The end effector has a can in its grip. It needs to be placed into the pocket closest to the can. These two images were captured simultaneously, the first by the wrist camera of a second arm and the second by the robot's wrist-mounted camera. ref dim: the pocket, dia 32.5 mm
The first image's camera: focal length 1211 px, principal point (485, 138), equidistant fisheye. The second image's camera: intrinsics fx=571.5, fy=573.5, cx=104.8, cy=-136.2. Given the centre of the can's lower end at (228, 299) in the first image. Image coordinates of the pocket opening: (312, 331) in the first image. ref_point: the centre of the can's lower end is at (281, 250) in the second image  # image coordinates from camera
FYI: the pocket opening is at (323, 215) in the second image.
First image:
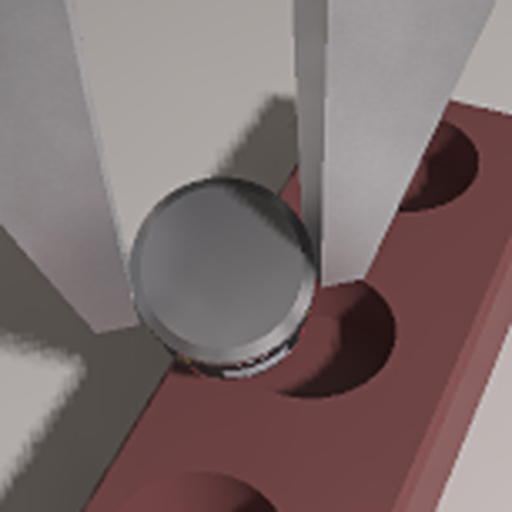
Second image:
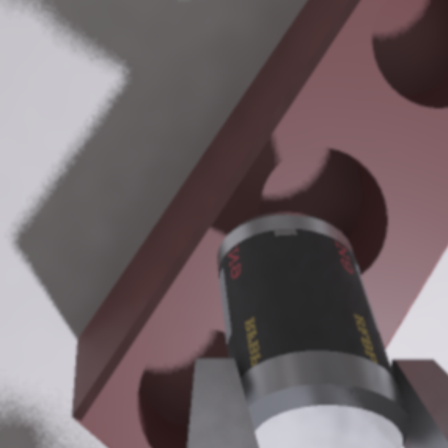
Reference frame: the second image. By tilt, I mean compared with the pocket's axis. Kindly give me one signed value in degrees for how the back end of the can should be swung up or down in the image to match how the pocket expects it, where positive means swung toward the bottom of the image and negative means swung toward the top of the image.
-32°
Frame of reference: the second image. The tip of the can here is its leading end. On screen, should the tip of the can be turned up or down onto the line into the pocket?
down
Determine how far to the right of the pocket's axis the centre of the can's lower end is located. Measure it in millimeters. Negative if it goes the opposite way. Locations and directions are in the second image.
-15.3
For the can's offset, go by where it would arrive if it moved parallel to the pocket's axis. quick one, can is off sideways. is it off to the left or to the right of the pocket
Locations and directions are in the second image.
to the left
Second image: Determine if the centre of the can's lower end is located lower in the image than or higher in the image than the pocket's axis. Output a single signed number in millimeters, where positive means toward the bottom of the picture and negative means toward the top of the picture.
0.9
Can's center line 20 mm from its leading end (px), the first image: (224, 280)
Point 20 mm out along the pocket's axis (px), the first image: (307, 260)
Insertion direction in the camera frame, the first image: [-0.05, 0.75, 0.66]
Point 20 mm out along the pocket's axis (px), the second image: (358, 257)
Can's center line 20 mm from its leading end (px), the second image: (305, 355)
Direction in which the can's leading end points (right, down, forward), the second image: [0.05, -0.40, 0.91]
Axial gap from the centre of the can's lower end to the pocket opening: 15.0 mm
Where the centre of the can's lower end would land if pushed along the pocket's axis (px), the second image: (263, 219)
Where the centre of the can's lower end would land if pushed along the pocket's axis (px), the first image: (236, 351)
